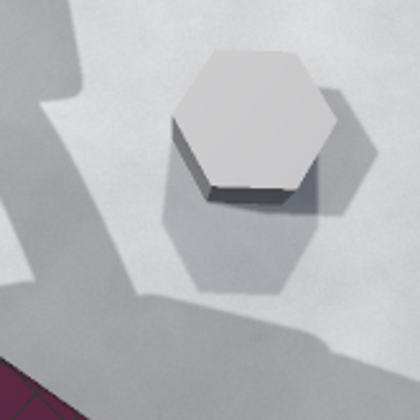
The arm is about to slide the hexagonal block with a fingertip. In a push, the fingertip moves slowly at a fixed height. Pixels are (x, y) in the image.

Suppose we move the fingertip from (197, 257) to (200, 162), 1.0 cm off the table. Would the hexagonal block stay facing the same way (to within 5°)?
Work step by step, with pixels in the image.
In the image, it goes mostly up.
The center of mass is at (249, 129).
The push's line passes left of the center of mass.
Pushing up, left of the center of mass, turns it clockwise.
Answer: No
